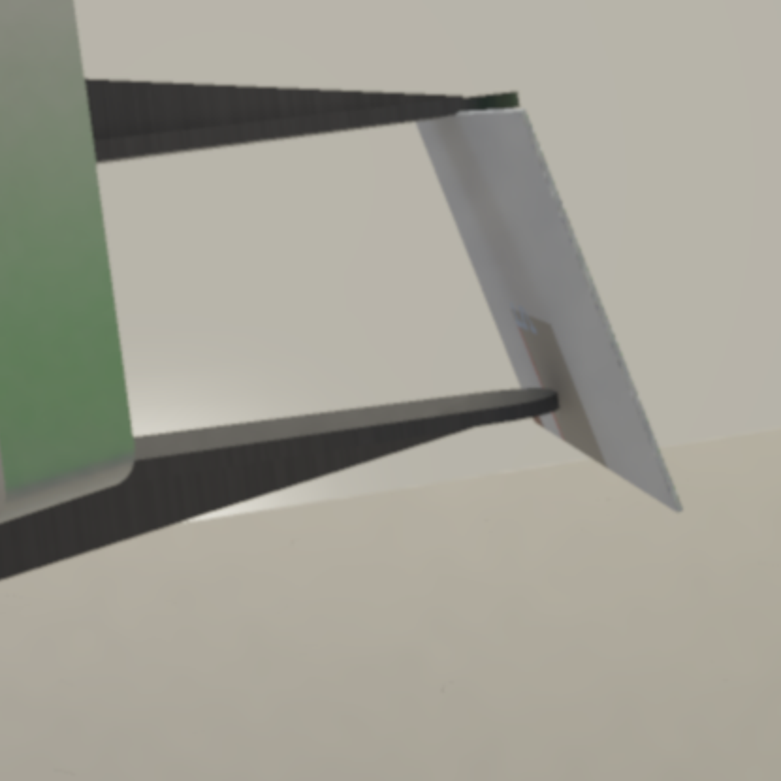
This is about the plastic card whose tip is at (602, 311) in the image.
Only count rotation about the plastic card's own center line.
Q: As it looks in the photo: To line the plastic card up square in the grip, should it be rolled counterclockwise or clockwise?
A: Clockwise

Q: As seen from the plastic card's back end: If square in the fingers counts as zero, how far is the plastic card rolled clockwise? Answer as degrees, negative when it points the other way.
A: 14
